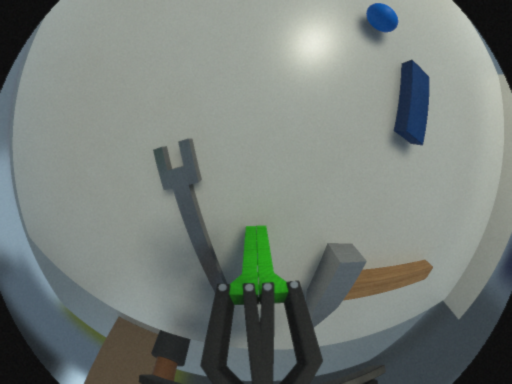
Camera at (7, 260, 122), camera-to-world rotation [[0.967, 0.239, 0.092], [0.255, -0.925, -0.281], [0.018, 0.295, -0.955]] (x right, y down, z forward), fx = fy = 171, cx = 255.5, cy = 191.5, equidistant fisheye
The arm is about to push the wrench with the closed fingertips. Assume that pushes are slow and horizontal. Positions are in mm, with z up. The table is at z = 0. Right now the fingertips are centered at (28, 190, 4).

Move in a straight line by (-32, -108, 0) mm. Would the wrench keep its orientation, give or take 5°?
No.

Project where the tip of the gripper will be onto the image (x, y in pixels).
(205, 302)

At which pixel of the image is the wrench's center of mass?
(198, 235)

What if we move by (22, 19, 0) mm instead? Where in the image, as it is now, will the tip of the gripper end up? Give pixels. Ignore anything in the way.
(289, 220)

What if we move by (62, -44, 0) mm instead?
(304, 281)
